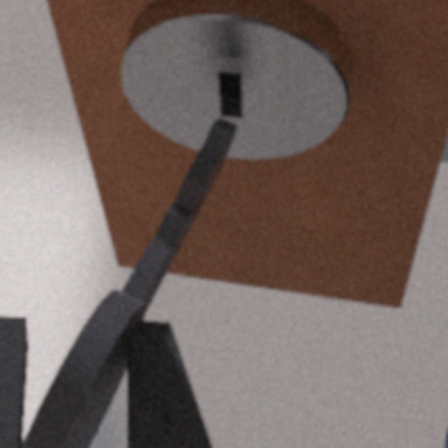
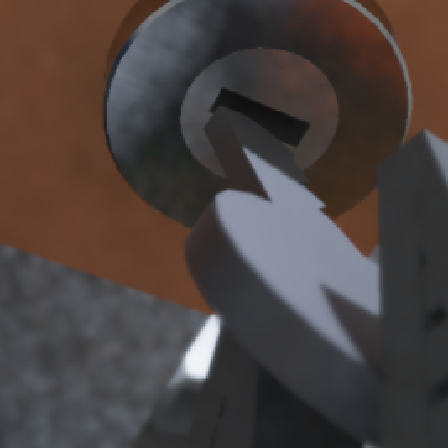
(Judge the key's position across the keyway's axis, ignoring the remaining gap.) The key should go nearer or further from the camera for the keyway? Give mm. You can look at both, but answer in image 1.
Nearer, 1.8 mm.
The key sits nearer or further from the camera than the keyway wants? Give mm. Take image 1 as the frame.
Further, 1.8 mm.
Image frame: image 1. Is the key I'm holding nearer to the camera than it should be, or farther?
It's farther than it should be.
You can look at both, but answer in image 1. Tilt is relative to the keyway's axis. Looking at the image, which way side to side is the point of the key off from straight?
Right
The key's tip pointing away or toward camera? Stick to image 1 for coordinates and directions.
toward
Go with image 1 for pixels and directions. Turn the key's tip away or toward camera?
away
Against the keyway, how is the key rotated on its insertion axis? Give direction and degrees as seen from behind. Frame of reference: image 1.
Clockwise 10.0°
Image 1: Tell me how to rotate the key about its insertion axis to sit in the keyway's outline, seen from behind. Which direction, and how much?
Counterclockwise, 10.0 degrees
